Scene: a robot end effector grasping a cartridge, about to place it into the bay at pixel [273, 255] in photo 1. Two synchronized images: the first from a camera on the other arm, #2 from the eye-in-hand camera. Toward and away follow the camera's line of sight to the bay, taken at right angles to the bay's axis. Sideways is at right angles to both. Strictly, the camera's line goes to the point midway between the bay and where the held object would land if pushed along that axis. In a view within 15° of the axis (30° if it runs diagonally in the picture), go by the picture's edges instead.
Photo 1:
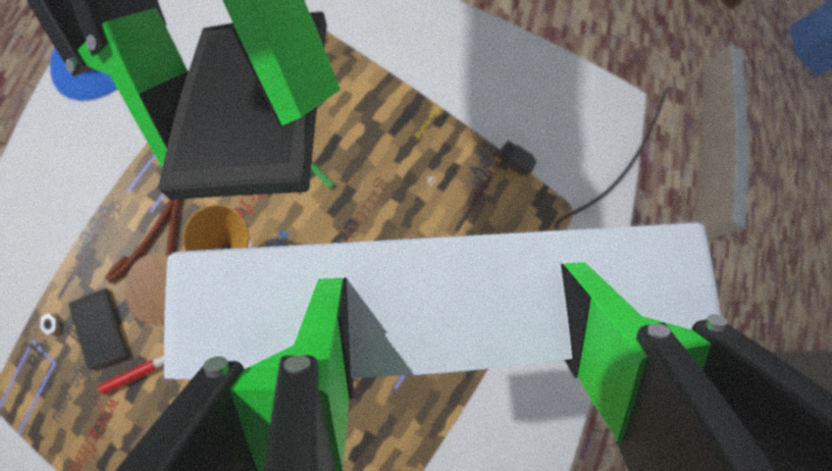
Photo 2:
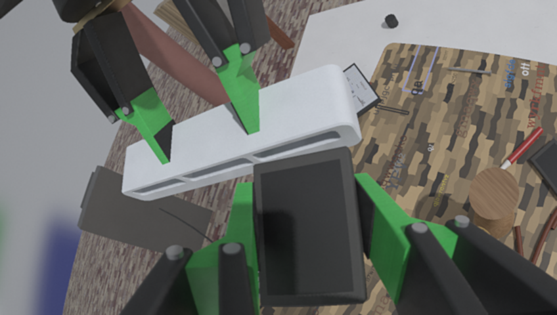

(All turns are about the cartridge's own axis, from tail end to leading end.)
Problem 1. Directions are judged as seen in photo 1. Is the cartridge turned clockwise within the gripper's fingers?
yes

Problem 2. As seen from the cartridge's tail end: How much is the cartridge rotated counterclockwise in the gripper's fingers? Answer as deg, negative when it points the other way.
25
